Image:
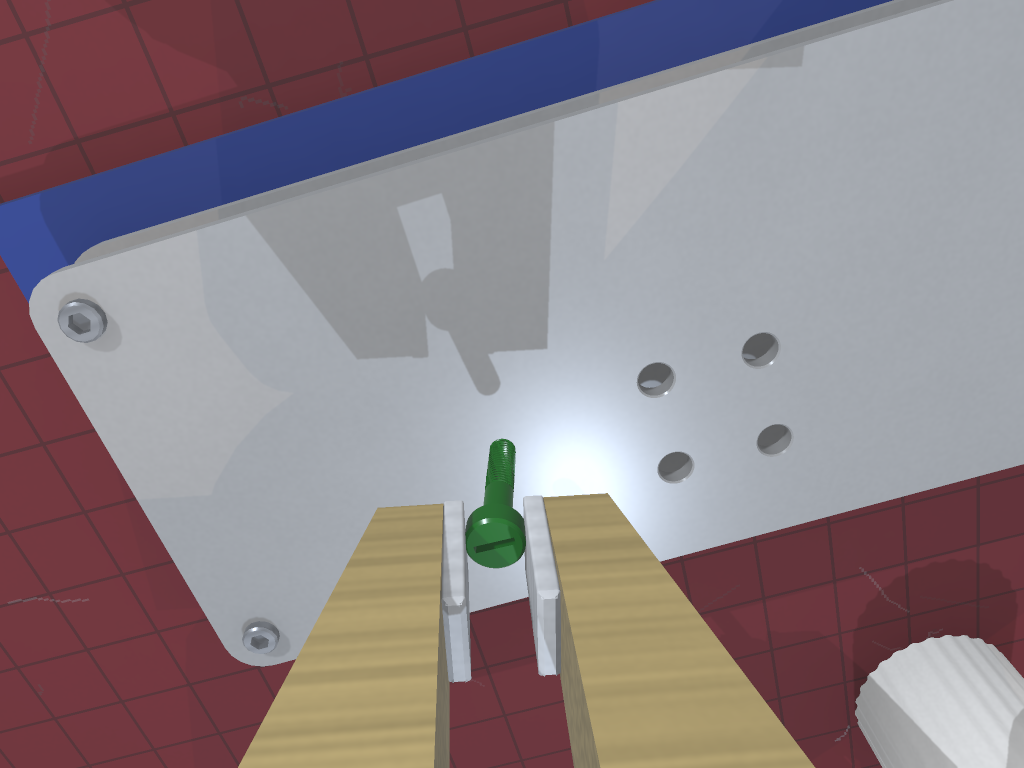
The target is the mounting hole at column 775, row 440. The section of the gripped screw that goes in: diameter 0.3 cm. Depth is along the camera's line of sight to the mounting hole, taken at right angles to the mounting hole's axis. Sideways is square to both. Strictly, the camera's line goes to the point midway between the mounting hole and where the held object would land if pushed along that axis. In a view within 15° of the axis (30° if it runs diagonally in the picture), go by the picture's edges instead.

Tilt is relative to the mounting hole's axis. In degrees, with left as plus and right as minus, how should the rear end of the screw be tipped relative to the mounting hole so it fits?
-5°
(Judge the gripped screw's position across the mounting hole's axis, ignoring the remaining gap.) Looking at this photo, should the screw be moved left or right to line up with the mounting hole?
It should be moved right.
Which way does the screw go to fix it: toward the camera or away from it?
Away from the camera, 18.0 mm.
